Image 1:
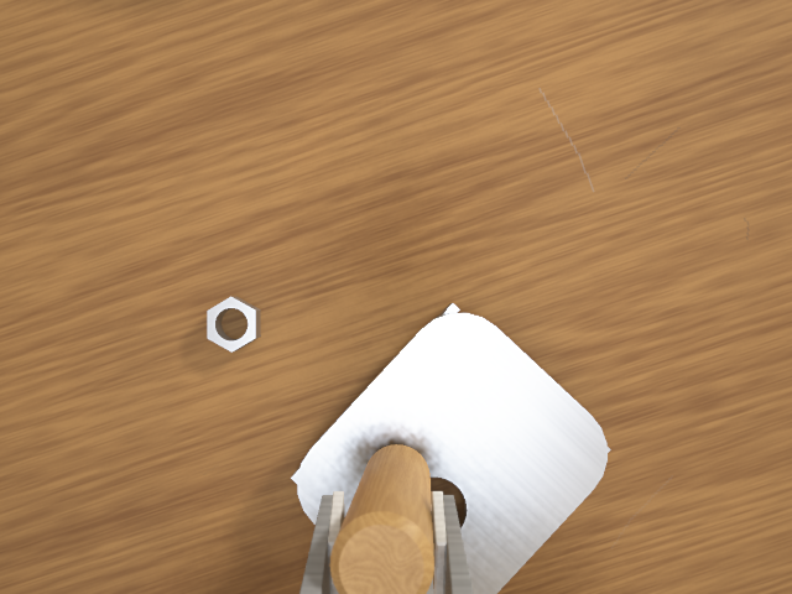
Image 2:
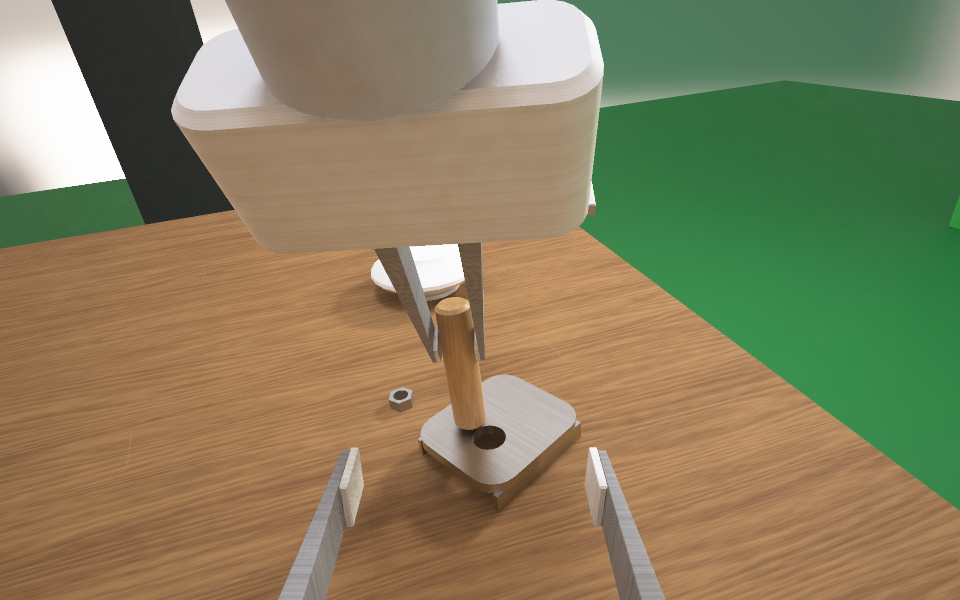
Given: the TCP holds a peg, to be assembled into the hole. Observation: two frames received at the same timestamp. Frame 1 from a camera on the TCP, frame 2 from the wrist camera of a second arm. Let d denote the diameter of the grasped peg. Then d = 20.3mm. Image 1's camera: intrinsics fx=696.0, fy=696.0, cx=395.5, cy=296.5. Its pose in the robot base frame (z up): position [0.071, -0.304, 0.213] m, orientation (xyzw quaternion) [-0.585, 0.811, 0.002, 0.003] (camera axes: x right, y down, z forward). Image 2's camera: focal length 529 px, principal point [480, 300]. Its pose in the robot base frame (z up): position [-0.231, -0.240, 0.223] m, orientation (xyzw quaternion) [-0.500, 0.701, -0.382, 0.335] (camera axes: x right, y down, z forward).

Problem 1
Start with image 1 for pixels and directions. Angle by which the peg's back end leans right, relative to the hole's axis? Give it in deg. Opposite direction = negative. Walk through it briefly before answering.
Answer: Tip at [397, 476]
50 mm back along its center line: [389, 520]
If it were straight, that would be at [396, 530]
The difference has a component of 6.1 px left
At about 4.2 px/mm, that's 6.1 / 4.2 = 1.5 mm
Its back end leans asin(1.5 / 50) = 2° that way, so its tip points right
Final answer: -2
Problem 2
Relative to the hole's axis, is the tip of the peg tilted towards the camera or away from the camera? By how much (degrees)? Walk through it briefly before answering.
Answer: Tip at [397, 476]
50 mm back along its center line: [389, 520]
If it were straight, that would be at [396, 530]
The difference has a component of 10.2 px towards the camera
At about 4.2 px/mm, that's 10.2 / 4.2 = 2.4 mm
Its back end leans asin(2.4 / 50) = 3° that way, so its tip points away from the camera
Final answer: 3° away
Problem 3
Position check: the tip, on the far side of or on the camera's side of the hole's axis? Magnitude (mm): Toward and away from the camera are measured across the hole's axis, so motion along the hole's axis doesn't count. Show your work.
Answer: Image 1: tip at [397, 476], hole at [434, 509]
Image 2: tip at [470, 421], hole at [489, 437]
Let g be the gap along the axis, d the offset away from image 1's camera, and s the offset to the right in image 1
s ≈ -10.6 mm
In image 1 it looks -11.4 mm out along the axis: 0.29 g + 0.95 d + 0.08 s = -11.4
In image 2 it looks 11.0 mm out along the axis: 0.72 g - 0.69 d - 0.01 s = 11.0
Solving: g = 3.5 mm, d = -12.2 mm
Final answer: 12.2 mm to the camera's side
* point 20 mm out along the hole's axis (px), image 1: [437, 531]
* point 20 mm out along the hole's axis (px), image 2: [486, 412]
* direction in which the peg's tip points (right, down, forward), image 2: [0.12, 0.89, 0.44]
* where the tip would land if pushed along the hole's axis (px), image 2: [471, 425]
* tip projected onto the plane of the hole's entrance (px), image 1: [397, 473]
